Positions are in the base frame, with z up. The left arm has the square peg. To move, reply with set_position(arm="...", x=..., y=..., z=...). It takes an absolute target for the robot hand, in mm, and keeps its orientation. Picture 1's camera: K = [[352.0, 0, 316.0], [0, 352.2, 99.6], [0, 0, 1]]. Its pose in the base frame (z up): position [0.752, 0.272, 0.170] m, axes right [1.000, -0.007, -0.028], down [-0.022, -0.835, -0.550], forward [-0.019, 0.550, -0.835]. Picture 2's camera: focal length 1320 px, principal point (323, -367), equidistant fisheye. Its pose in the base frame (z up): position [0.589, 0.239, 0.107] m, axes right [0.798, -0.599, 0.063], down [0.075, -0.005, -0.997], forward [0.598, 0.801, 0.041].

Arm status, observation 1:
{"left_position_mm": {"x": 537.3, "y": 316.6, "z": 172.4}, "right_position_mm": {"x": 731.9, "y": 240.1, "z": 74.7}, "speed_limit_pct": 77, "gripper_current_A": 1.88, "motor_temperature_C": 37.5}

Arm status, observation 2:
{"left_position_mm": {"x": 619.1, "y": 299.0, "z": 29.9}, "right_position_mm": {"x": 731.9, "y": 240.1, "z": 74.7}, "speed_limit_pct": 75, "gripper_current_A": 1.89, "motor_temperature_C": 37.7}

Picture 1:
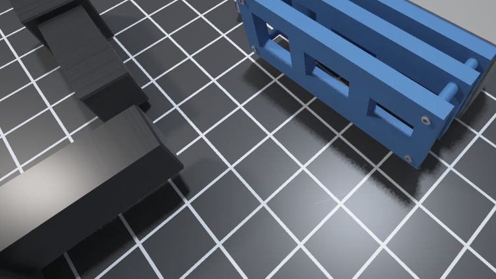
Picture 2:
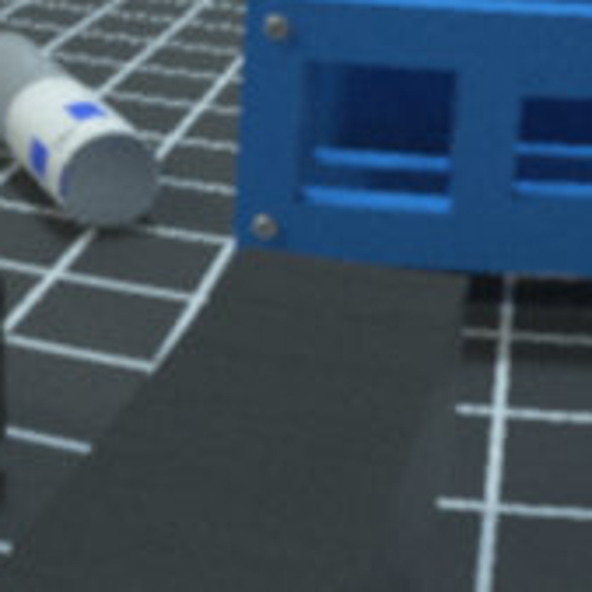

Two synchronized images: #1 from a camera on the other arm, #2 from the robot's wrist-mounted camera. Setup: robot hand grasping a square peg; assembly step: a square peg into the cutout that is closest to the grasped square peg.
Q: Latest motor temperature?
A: 37.7 C
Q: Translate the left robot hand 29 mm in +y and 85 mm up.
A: set_position(arm="left", x=619.1, y=328.0, z=114.9)
